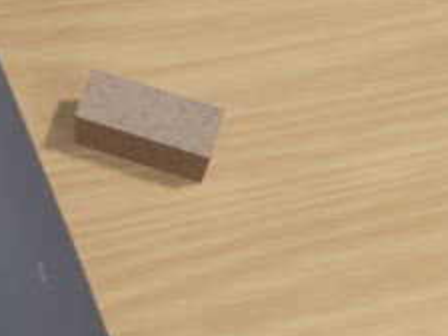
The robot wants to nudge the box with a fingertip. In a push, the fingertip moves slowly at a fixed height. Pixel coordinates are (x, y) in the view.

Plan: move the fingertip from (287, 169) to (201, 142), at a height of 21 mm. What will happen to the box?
It slides along with almost no turn.
